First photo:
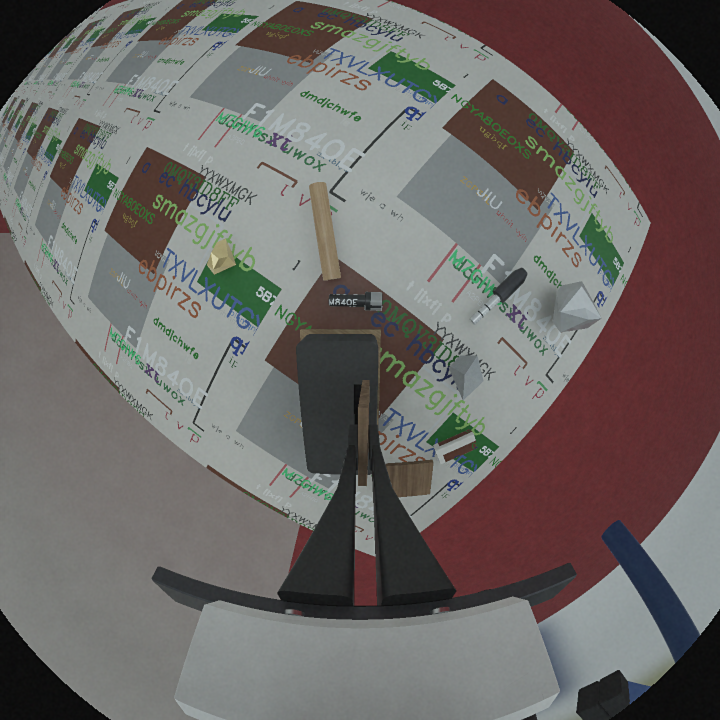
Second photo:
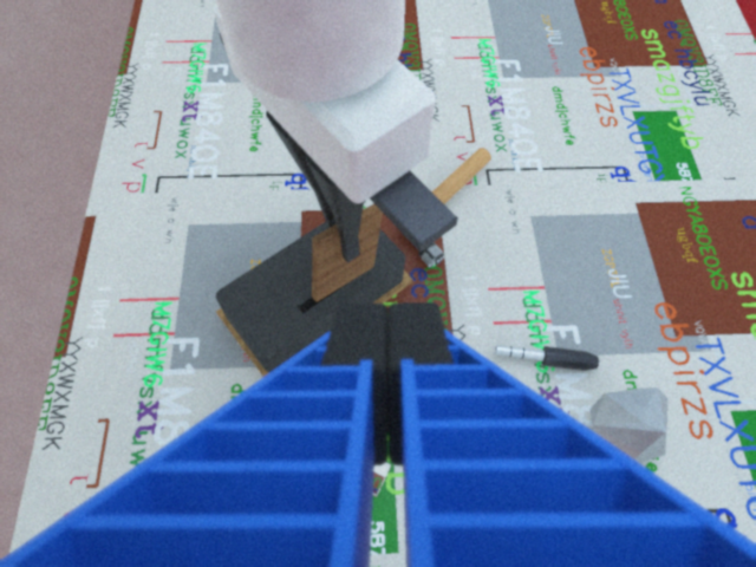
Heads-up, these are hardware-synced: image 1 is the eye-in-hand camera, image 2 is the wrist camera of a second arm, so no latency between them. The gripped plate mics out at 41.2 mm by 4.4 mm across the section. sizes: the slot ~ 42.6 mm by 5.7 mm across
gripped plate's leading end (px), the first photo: [365, 411]
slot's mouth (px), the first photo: [358, 413]
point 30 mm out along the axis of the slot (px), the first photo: [357, 436]
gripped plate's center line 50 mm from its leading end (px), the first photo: [363, 445]
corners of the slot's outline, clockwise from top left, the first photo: [353, 384], [362, 384], [362, 439], [354, 439]
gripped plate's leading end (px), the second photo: [343, 281]
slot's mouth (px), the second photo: [329, 289]
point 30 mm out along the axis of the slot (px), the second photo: [326, 264]
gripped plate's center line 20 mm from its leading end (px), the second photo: [345, 261]
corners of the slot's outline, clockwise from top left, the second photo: [297, 306], [355, 266], [361, 273], [303, 313]
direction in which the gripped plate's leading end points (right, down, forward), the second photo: [-0.10, 0.55, 0.83]
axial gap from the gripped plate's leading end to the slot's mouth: 9.6 mm
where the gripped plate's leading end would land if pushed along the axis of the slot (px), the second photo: [344, 289]
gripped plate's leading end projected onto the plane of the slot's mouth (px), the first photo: [365, 404]
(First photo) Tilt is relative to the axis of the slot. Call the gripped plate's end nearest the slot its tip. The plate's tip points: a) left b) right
b
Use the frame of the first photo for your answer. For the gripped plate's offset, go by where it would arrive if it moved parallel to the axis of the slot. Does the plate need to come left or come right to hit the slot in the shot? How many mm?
Left, 4.9 mm
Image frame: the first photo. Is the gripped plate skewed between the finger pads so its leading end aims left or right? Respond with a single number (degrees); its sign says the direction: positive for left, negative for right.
-3
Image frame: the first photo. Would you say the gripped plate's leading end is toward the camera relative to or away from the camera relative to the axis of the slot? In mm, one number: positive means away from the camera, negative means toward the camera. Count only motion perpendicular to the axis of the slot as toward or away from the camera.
-6.8
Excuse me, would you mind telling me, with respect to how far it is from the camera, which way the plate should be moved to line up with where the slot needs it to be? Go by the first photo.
Farther from the camera
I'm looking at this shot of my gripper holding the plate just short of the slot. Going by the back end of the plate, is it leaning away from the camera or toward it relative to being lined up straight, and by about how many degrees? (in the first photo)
Toward the camera, 7°
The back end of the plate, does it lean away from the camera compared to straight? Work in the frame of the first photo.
No
